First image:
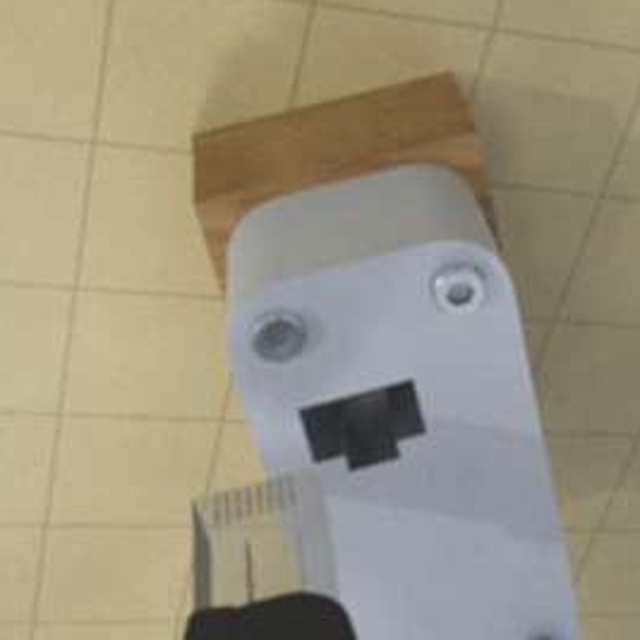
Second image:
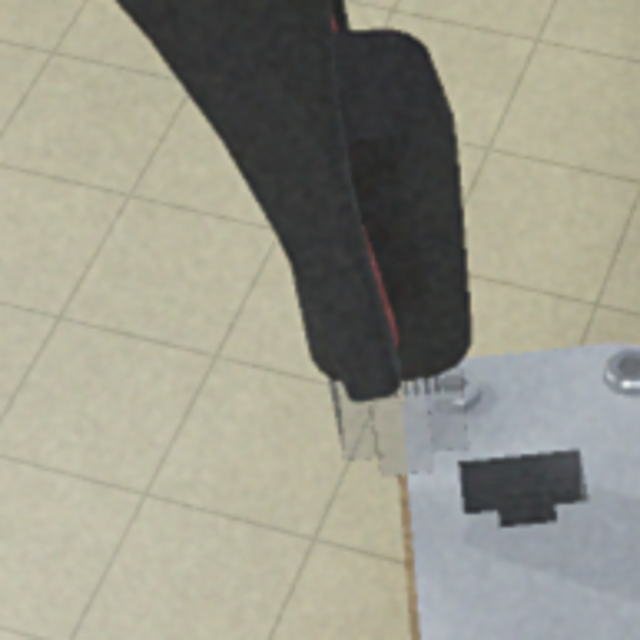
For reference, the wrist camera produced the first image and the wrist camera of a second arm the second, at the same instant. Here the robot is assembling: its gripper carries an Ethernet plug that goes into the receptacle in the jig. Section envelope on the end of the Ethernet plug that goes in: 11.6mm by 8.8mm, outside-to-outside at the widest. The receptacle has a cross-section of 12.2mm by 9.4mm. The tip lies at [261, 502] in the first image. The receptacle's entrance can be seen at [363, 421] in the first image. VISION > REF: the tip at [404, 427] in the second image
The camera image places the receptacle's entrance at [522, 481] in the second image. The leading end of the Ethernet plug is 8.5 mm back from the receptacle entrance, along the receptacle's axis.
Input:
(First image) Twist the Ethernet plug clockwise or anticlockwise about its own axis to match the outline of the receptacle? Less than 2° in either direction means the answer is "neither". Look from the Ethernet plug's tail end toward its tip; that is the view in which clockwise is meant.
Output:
neither

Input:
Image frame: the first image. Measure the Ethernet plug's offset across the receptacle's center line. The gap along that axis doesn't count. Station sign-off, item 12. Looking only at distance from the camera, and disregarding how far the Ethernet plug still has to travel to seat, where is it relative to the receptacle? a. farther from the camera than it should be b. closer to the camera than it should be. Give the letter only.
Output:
a

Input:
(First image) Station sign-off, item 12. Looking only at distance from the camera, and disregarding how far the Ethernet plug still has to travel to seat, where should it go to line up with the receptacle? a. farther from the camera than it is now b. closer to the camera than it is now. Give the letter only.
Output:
b

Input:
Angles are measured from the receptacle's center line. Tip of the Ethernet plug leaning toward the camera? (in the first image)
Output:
Yes

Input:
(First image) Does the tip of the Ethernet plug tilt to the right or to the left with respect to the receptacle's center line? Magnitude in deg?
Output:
2° left

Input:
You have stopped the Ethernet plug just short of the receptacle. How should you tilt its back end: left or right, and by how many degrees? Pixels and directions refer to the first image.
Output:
Left, 2°
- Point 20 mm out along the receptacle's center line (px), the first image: [386, 565]
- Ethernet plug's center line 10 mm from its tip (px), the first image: [268, 594]
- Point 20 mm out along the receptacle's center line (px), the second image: [512, 325]
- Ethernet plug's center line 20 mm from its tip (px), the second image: [383, 285]
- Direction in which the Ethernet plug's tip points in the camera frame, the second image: [0.01, 0.49, 0.87]
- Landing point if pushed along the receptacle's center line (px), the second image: [413, 489]
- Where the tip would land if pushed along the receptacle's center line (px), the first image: [260, 445]

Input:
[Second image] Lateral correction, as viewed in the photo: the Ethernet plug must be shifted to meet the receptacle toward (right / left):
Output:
Right
